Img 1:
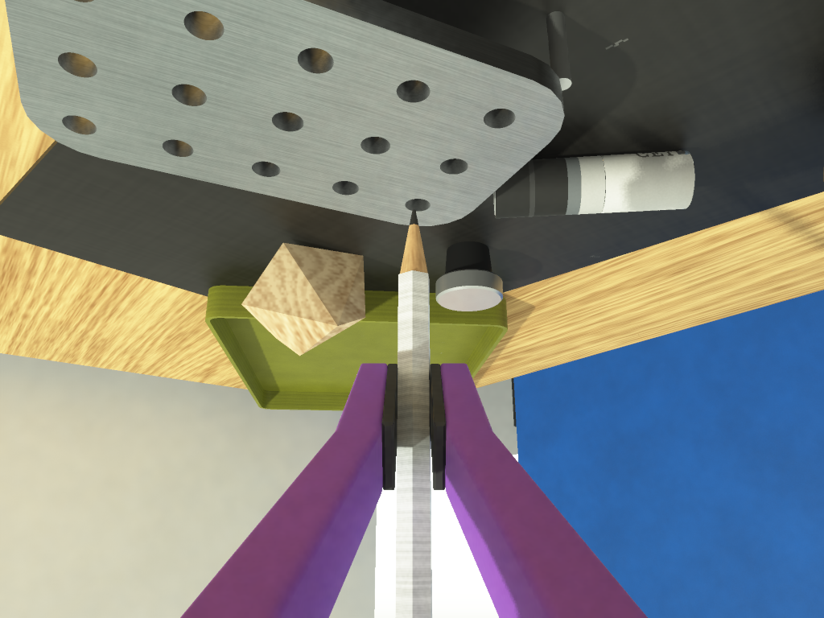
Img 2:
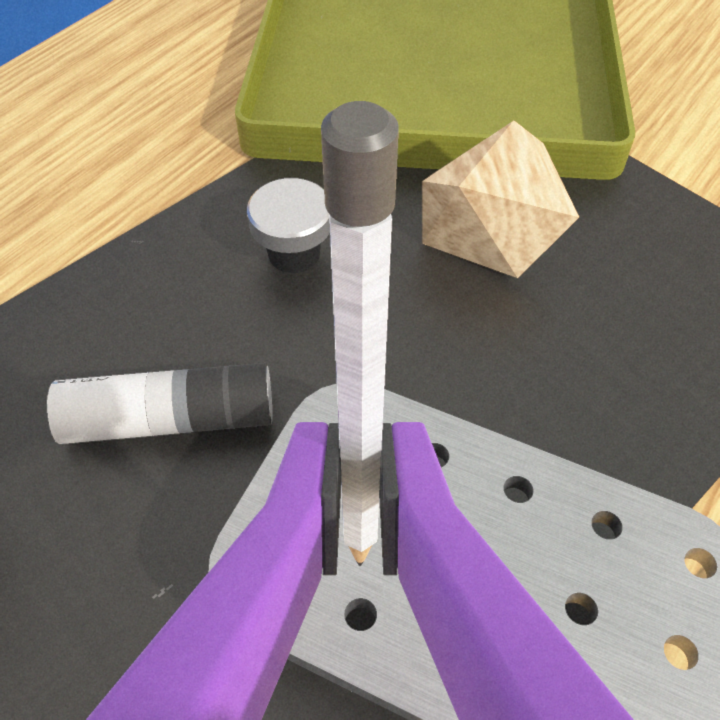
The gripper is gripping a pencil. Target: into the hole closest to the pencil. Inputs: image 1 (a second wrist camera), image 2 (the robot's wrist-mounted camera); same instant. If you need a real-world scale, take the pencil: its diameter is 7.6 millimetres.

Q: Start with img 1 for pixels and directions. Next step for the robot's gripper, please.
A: It's lined up and straight, so push it straight in.
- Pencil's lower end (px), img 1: [413, 210]
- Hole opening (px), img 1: [413, 91]
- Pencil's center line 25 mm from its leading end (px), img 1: [414, 311]
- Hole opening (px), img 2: [360, 614]
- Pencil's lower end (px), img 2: [360, 564]
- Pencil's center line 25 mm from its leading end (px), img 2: [359, 517]
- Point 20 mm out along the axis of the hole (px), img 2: [360, 587]
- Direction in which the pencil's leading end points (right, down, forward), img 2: [0.00, 0.58, 0.81]
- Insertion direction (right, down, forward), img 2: [0.00, 0.58, 0.81]
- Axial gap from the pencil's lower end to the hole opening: 33.5 mm
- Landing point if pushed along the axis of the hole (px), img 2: [360, 613]
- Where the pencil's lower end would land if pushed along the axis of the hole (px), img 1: [413, 92]
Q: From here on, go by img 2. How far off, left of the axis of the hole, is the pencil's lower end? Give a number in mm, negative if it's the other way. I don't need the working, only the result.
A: 0.2
